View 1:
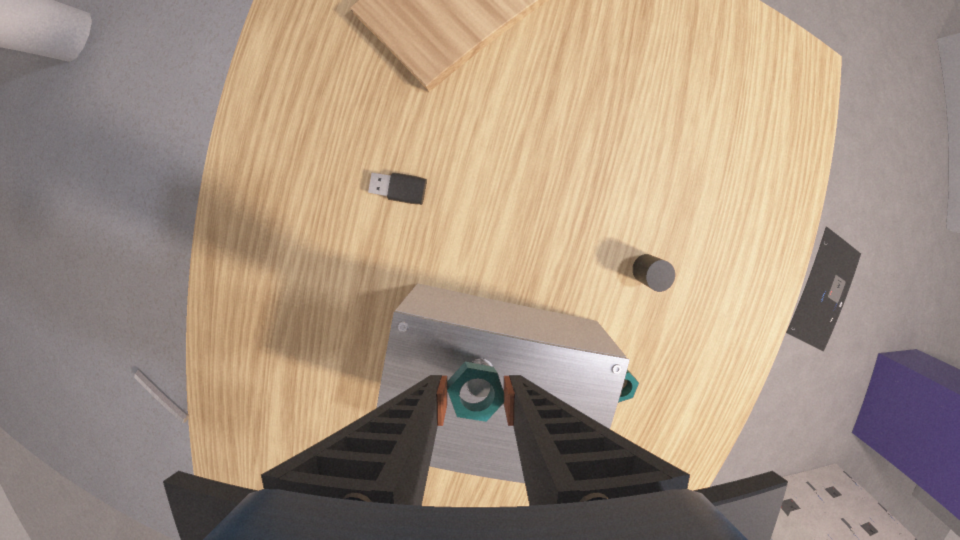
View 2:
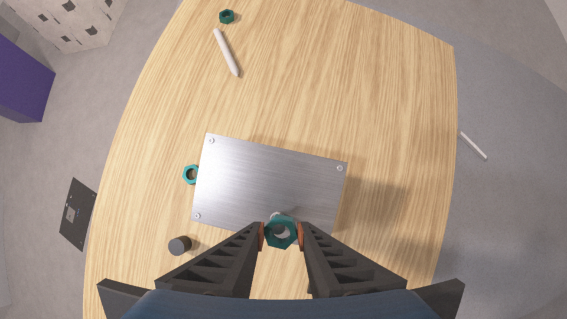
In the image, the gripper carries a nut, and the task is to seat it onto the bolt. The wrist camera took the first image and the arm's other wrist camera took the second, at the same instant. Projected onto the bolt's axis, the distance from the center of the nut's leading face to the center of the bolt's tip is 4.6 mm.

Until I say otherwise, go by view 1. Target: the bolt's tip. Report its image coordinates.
(481, 384)
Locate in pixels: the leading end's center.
(473, 387)
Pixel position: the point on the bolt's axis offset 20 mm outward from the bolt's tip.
(482, 400)
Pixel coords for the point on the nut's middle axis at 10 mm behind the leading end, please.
(477, 395)
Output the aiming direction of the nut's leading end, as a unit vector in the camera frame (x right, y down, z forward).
[-0.12, 0.01, 0.99]
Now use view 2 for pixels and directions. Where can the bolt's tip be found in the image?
(277, 227)
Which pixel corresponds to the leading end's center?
(281, 229)
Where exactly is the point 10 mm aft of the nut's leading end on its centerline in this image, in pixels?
(279, 233)
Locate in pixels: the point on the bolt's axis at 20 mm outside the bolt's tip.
(276, 236)
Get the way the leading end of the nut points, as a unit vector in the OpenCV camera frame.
[0.12, -0.01, 0.99]
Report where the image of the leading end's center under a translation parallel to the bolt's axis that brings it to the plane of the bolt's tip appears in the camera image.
(281, 227)
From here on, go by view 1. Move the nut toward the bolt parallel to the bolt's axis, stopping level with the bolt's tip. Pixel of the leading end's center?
(473, 384)
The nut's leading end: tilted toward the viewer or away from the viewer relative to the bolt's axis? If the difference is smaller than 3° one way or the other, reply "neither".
neither
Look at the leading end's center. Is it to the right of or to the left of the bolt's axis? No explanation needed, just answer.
left
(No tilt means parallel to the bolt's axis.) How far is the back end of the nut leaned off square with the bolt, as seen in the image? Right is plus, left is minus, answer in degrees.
7°
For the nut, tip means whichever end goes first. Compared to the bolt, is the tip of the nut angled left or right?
Left.
